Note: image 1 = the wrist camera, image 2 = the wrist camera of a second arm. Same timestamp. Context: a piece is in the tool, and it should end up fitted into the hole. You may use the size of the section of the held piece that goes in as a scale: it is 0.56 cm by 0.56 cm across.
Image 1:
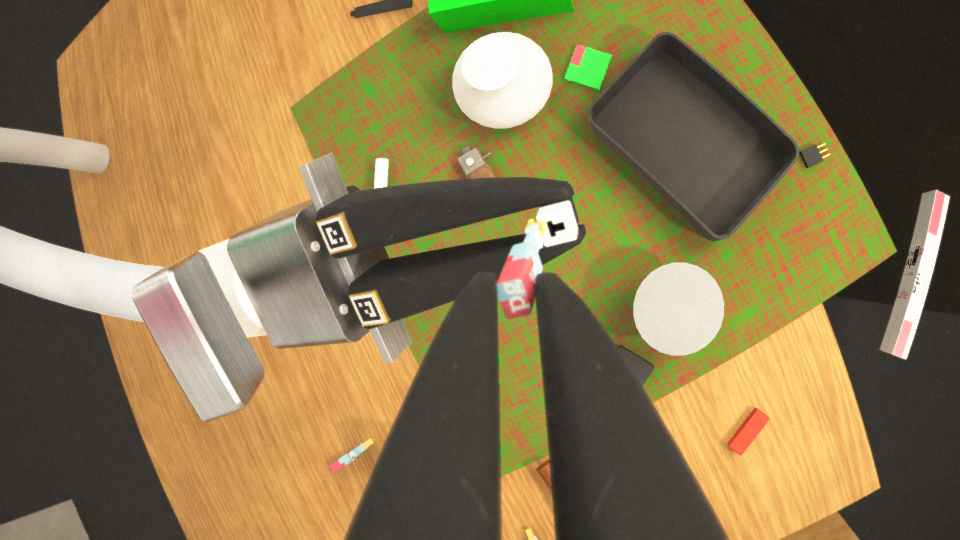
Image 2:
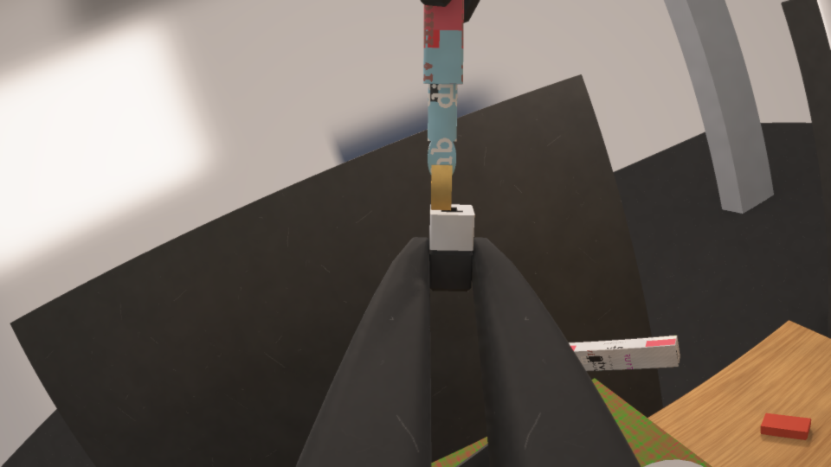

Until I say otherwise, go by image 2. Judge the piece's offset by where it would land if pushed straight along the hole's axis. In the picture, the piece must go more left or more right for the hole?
More right
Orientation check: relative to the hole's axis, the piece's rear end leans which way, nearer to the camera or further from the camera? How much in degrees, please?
0°
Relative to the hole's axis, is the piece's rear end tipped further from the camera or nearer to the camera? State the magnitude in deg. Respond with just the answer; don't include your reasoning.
0°
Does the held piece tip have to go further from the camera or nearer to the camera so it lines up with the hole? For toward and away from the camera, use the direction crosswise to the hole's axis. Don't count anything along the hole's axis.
further
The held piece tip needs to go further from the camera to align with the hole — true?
yes
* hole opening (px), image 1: [556, 227]
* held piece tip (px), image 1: [538, 224]
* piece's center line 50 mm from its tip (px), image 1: [520, 278]
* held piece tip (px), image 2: [440, 207]
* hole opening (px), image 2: [451, 209]
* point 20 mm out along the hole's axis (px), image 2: [453, 141]
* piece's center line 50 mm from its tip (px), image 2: [443, 27]
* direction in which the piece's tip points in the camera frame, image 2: [-0.01, 0.96, 0.29]
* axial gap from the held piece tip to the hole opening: 1.9 mm
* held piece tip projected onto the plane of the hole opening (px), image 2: [440, 214]
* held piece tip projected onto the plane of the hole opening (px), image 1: [538, 223]
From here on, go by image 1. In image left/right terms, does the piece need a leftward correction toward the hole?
No
